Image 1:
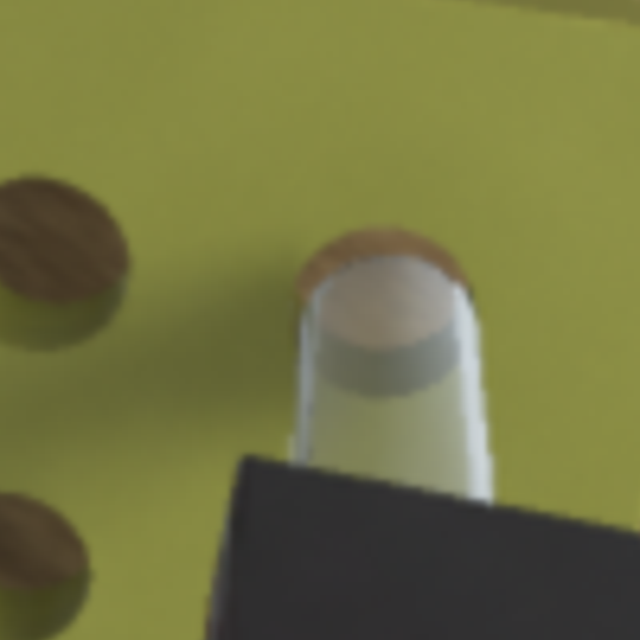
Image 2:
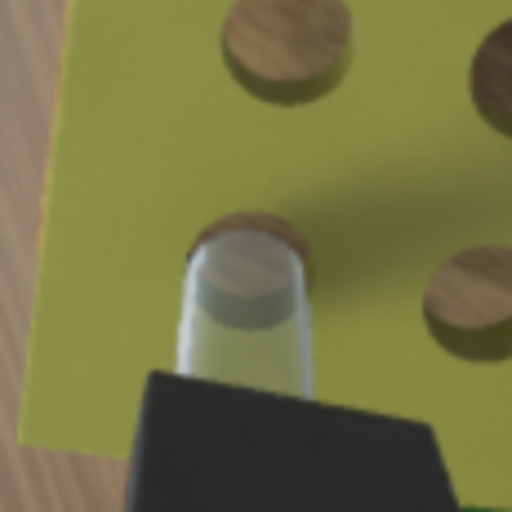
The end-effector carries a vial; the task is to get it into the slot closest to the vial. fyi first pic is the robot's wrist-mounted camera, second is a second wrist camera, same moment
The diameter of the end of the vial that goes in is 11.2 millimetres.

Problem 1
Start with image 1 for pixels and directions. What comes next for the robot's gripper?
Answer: It's lined up and straight, so guide it straight in.
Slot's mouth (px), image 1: [382, 314]
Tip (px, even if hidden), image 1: [388, 329]
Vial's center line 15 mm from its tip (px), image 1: [389, 435]
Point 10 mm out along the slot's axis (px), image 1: [381, 379]
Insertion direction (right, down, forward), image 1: [0.00, -0.29, 0.96]
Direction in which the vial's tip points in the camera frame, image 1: [0.00, -0.29, 0.96]
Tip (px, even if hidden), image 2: [245, 282]
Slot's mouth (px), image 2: [250, 271]
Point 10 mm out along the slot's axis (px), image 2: [250, 317]
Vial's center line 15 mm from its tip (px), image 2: [245, 355]
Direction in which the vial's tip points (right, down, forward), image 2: [0.00, -0.29, 0.96]
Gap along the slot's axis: 0.002 m
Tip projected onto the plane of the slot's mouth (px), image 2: [246, 271]
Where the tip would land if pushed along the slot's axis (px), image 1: [388, 314]
